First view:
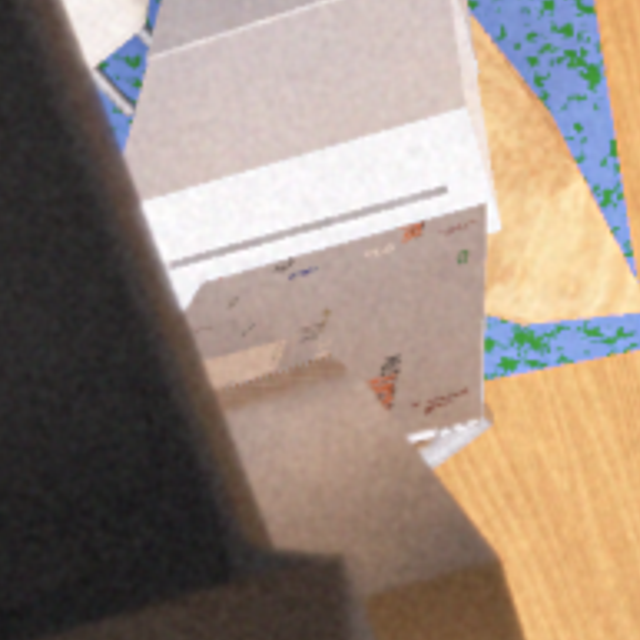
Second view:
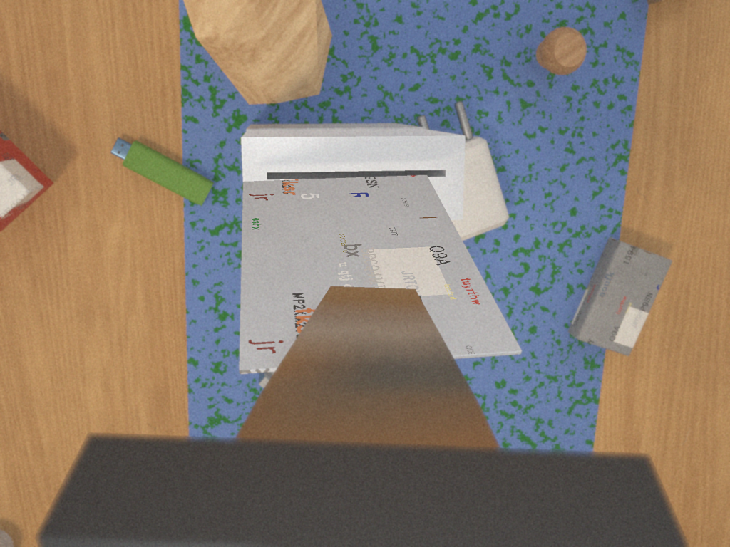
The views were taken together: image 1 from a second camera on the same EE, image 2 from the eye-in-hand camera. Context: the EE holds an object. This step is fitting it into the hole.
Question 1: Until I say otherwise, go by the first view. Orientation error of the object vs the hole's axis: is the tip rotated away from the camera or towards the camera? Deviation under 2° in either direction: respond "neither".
Away

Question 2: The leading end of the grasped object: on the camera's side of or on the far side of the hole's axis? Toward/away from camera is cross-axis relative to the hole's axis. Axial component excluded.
Camera's side

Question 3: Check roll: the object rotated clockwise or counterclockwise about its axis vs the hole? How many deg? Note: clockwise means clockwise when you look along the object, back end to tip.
1° counterclockwise

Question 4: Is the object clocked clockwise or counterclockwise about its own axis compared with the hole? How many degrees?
1° counterclockwise

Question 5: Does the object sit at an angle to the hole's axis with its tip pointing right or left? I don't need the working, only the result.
Right

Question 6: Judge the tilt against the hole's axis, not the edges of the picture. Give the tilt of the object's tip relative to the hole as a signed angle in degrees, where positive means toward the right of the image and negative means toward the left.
+7°
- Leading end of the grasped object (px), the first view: (340, 245)
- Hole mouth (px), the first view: (303, 228)
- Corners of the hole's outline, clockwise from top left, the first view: (167, 261), (445, 184), (448, 194), (171, 270)
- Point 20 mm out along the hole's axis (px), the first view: (300, 293)
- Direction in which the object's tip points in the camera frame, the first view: [0.16, -0.42, 0.90]
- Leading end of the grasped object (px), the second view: (336, 179)
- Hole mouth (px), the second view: (357, 174)
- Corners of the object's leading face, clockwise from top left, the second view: (248, 181), (422, 174), (422, 177), (248, 183)
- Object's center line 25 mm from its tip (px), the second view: (346, 217)
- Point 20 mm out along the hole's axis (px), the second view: (366, 181)
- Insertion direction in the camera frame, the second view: [-0.13, -0.23, 0.96]
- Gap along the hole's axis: 9.1 mm
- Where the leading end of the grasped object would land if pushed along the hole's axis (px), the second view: (333, 176)
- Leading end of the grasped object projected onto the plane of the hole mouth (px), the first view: (340, 216)
